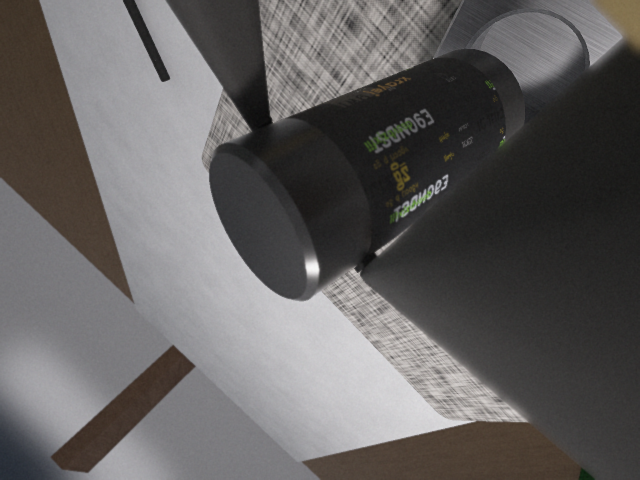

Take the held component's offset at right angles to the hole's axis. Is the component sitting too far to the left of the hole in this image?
Yes

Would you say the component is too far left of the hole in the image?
Yes

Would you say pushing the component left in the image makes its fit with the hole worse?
Yes

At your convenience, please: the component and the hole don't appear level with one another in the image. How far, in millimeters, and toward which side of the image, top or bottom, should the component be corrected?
Toward the top, 1.9 mm

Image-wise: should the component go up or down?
Up

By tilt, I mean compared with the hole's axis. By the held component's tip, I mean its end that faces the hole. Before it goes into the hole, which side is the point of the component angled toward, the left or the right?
It's angled toward the right.

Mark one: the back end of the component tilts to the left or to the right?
left
